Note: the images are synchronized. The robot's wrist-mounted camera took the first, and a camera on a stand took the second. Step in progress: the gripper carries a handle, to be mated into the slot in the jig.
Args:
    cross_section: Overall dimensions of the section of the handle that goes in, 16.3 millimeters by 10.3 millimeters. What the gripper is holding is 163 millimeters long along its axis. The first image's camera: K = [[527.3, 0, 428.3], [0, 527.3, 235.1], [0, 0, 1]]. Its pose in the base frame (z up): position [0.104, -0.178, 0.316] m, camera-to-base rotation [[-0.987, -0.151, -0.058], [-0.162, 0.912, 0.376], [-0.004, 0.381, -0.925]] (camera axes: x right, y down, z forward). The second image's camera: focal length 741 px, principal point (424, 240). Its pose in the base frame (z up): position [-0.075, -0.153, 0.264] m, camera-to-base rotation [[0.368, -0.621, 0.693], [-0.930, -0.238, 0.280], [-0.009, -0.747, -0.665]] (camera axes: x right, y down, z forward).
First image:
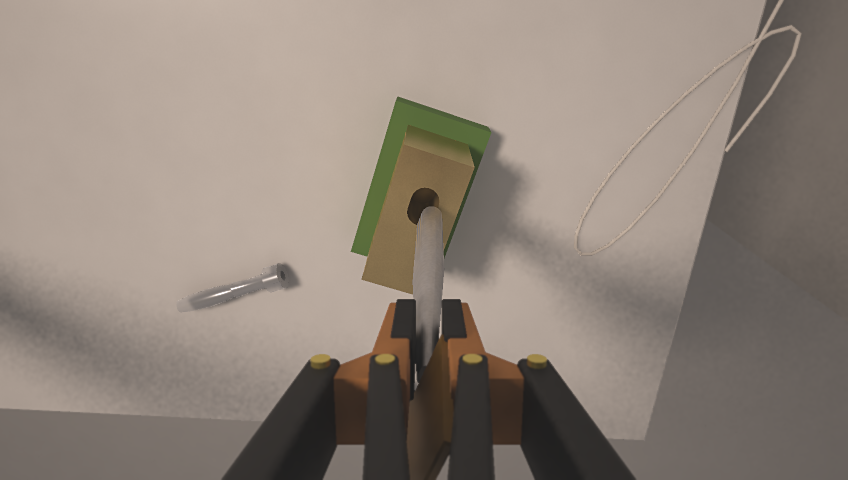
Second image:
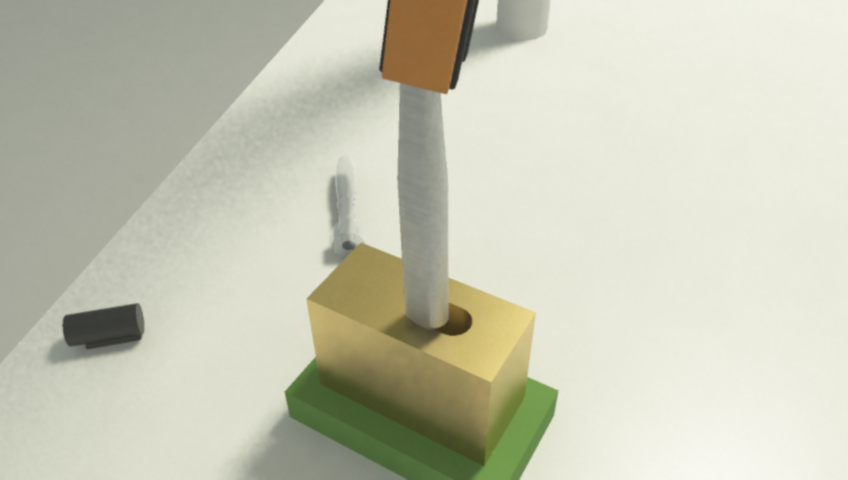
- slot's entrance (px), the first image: (423, 206)
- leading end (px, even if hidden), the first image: (429, 218)
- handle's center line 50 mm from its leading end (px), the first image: (428, 262)
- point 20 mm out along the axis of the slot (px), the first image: (422, 221)
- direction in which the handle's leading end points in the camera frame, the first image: [0.01, -0.39, 0.92]
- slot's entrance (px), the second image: (445, 317)
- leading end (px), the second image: (426, 321)
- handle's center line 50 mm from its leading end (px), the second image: (423, 211)
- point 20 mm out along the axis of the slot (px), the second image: (445, 277)
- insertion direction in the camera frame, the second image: [0.01, 0.75, 0.66]
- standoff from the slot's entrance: 0.2 mm
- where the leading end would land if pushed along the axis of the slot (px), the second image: (426, 321)
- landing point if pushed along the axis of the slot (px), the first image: (429, 218)
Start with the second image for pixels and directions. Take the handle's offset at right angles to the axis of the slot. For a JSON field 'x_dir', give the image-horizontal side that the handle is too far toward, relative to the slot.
left
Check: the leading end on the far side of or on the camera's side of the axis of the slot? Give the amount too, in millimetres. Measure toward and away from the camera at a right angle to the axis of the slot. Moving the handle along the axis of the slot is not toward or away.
camera's side, 1.9 mm
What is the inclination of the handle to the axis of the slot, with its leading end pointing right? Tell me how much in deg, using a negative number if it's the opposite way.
1
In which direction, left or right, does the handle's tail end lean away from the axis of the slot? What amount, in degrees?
left, 1°
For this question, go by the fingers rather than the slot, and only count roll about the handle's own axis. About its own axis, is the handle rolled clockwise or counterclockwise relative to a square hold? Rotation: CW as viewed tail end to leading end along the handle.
clockwise
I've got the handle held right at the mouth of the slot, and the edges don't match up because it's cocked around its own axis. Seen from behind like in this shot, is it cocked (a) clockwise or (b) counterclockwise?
a
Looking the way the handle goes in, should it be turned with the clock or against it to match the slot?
Against it
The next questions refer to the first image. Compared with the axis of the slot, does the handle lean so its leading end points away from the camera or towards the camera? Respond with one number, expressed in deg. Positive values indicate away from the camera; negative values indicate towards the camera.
-1
